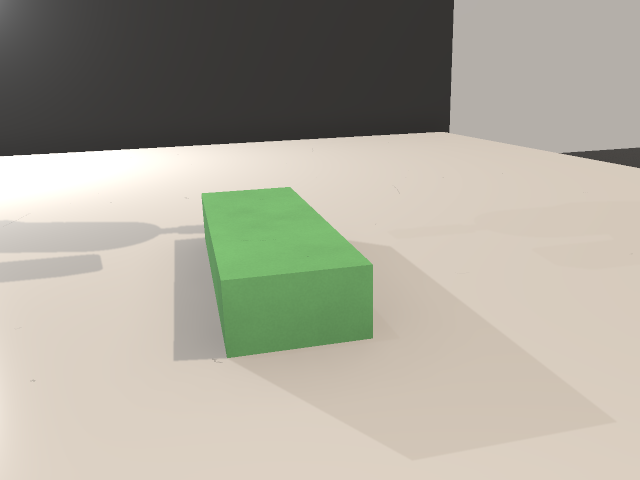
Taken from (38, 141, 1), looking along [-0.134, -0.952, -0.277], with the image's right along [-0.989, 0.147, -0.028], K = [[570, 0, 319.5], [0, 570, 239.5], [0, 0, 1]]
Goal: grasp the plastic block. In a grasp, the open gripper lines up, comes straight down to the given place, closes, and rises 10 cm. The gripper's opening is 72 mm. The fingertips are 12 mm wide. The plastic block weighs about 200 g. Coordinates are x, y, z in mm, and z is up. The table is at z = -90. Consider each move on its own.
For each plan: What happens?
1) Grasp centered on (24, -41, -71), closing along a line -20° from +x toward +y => It slips out as the fingers close.
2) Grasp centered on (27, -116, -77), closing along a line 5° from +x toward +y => It's held firmly, and lifts cleanly.
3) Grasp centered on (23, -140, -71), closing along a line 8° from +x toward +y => It's held firmly, and lifts cleanly.
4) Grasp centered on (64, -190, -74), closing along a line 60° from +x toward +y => A finger catches its edge, and pushes it aside.
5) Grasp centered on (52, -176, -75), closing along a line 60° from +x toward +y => It slips out as the fingers close.
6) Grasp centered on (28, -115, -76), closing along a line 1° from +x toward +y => It's held firmly, and lifts cleanly.
